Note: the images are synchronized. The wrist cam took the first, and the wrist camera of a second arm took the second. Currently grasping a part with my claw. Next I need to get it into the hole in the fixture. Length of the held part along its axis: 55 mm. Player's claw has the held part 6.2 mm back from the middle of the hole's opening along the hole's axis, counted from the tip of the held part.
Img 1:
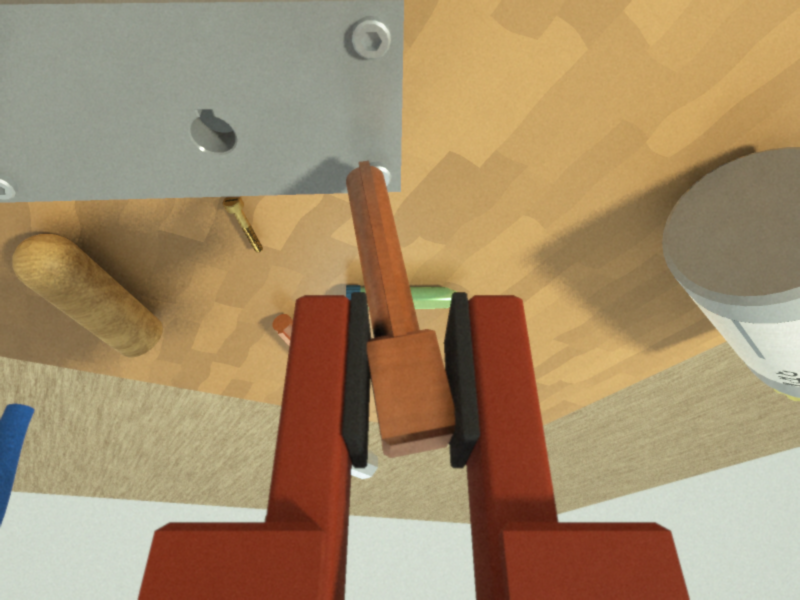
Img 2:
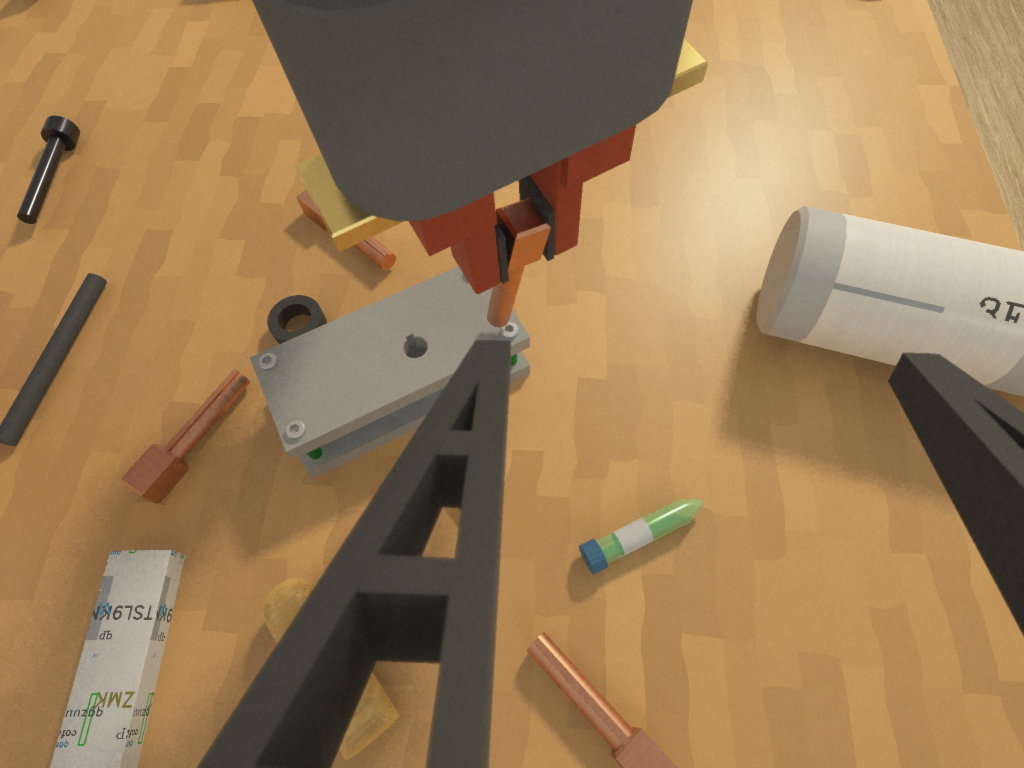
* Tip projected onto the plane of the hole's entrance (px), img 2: (498,326)
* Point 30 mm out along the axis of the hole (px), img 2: (399,299)
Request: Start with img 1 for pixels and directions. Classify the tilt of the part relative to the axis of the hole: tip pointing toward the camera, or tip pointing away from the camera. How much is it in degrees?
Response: Toward, 4°
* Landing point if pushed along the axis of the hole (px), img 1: (364,160)
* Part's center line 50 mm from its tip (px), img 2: (521,227)
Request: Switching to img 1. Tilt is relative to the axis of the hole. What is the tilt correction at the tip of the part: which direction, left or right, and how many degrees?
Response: Right, 9°
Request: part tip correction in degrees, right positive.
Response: 9
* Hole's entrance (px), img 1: (212,135)
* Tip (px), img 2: (498,317)
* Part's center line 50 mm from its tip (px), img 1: (413,415)
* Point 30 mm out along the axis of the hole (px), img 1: (181,248)
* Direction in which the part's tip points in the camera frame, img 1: [-0.19, -0.86, 0.47]
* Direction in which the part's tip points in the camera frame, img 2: [-0.15, 0.41, 0.90]
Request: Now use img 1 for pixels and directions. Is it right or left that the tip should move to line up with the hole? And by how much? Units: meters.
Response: Left, 0.0308 m
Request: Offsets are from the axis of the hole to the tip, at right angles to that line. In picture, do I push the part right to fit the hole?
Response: No
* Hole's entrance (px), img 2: (415,347)
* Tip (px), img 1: (365,179)
